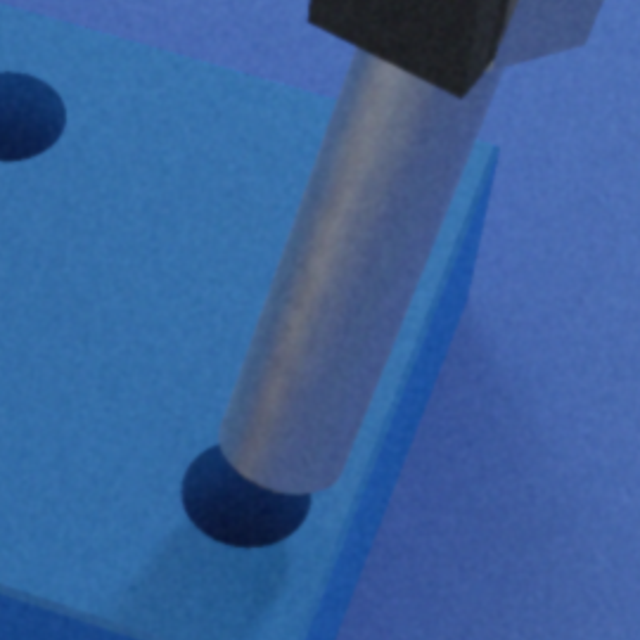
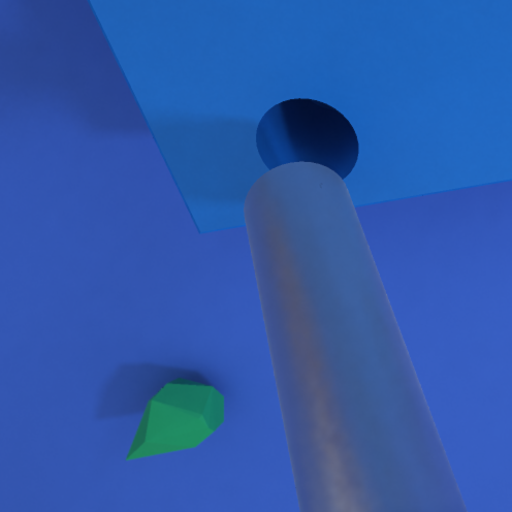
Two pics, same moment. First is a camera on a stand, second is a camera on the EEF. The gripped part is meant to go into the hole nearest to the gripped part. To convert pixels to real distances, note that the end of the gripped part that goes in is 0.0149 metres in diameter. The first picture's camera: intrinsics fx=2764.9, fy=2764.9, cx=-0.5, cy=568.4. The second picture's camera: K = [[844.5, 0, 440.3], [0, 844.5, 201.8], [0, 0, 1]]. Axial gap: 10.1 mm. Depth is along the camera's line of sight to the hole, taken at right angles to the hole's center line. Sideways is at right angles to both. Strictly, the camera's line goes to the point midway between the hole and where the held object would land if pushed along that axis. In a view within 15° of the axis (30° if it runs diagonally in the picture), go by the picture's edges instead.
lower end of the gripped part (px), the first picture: (277, 458)
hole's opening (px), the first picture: (246, 493)
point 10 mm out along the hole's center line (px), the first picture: (252, 444)
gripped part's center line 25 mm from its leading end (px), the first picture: (342, 286)
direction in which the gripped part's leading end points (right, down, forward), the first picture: [-0.22, 0.72, 0.66]
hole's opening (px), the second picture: (307, 144)
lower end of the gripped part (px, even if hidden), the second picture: (296, 201)
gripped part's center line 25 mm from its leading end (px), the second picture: (328, 318)
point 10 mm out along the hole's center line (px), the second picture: (294, 180)
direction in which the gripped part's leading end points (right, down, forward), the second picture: [-0.29, -0.56, 0.78]
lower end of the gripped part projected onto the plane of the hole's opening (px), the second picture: (309, 164)
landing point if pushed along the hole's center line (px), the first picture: (271, 507)
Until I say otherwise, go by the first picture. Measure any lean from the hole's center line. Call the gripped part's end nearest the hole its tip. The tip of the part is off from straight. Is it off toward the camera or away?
toward
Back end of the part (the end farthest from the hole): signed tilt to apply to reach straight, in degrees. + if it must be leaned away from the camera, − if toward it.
-17°
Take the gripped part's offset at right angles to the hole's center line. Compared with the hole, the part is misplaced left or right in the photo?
Right
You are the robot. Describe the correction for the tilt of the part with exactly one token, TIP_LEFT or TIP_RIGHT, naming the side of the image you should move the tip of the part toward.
TIP_RIGHT
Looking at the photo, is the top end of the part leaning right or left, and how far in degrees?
Right, 11°
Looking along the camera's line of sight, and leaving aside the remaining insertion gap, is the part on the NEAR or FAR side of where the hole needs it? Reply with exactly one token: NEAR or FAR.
NEAR
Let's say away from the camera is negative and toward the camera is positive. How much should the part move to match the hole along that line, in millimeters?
-1.6 mm
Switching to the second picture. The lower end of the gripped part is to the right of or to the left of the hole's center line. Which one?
right
